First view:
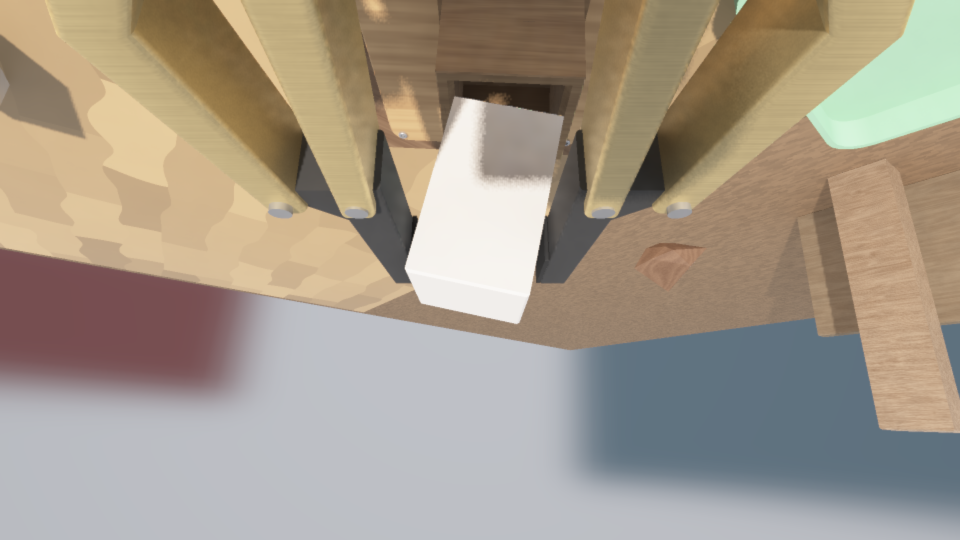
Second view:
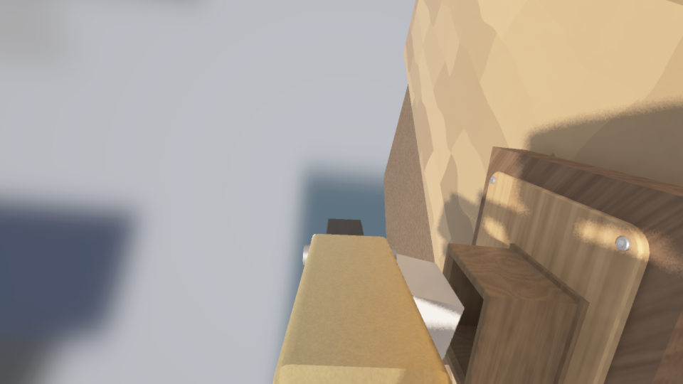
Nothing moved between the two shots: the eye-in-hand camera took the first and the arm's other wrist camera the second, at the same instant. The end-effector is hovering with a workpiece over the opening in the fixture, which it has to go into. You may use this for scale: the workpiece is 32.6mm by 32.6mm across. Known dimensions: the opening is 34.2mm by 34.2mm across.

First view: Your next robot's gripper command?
Tilt the workpiece's back end 9 degrees to the right, pivoting on its tip. Move the workpiece 4.1 mm further from the camera. Then push it straight in.
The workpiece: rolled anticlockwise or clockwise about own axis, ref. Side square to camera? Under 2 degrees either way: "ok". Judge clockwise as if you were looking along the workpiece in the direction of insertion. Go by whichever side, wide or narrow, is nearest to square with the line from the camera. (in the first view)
anticlockwise
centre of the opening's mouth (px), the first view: (506, 121)
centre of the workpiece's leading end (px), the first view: (506, 137)
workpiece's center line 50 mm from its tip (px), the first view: (472, 280)
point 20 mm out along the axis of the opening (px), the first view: (504, 173)
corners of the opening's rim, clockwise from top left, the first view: (453, 84), (565, 89), (549, 152), (458, 147)
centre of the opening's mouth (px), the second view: (455, 313)
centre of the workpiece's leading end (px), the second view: (436, 318)
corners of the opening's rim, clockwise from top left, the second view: (449, 258), (480, 301), (462, 380), (436, 323)
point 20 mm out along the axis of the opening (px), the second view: (407, 309)
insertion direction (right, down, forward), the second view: [1.00, 0.09, 0.03]
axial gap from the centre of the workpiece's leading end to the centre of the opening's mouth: 9.1 mm
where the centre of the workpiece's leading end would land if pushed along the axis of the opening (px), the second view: (458, 320)
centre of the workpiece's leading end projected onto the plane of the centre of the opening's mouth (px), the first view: (507, 114)
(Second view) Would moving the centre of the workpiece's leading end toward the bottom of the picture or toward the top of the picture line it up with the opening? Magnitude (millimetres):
up, 2.3 mm
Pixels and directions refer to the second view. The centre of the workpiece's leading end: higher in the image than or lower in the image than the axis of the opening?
lower
